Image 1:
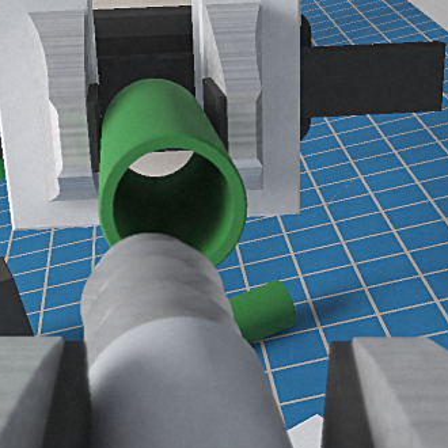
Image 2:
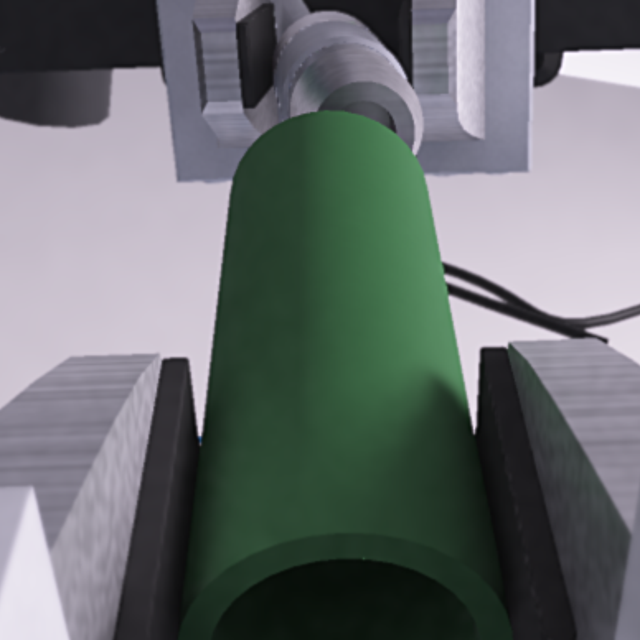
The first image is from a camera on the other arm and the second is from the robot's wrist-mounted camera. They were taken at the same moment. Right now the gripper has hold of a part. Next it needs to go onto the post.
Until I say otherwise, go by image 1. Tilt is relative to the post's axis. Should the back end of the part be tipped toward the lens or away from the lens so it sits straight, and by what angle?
Toward the lens, 12°
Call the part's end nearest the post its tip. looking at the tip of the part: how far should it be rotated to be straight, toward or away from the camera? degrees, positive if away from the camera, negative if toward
+12°
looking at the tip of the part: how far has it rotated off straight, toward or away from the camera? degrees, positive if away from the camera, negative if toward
-12°
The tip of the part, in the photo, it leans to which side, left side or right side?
left
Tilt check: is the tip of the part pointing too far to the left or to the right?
left
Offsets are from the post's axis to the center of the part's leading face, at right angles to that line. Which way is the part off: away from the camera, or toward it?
away
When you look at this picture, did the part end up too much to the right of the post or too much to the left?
right
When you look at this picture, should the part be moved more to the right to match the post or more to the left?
left
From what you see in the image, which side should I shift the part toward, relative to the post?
The left
